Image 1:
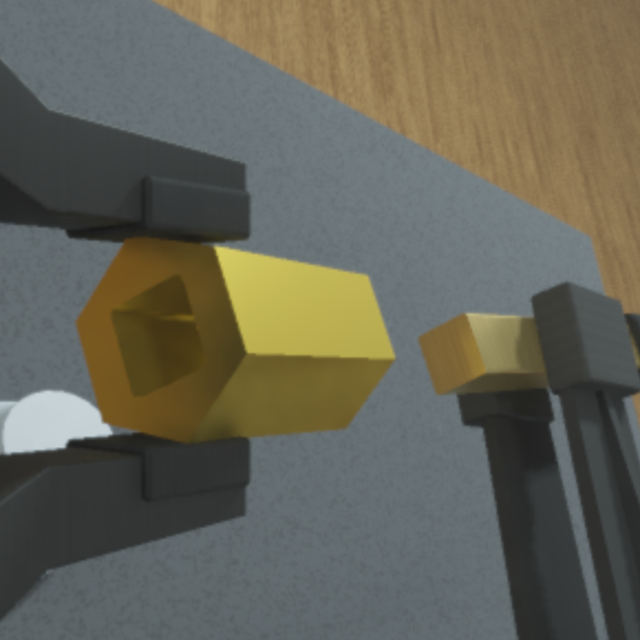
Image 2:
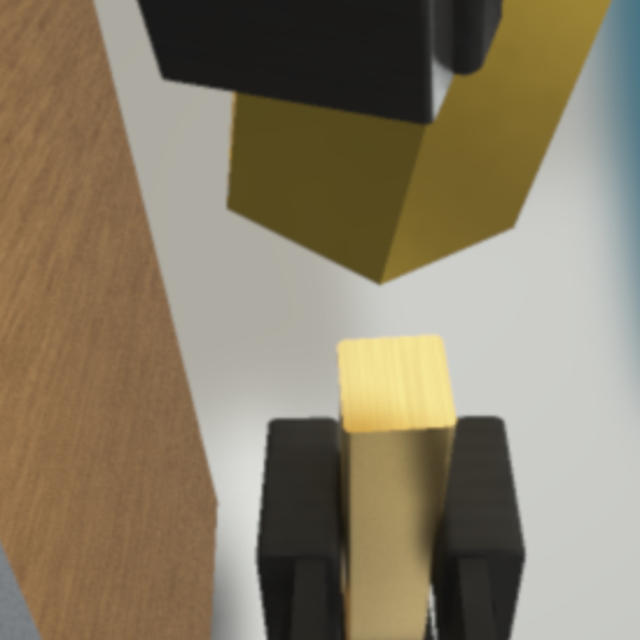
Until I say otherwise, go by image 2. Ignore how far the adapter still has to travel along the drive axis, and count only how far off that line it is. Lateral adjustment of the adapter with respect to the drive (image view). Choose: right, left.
Right

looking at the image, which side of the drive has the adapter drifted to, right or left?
left

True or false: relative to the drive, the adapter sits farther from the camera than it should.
True

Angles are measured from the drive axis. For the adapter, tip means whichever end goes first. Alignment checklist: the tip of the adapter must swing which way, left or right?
right

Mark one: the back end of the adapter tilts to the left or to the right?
right
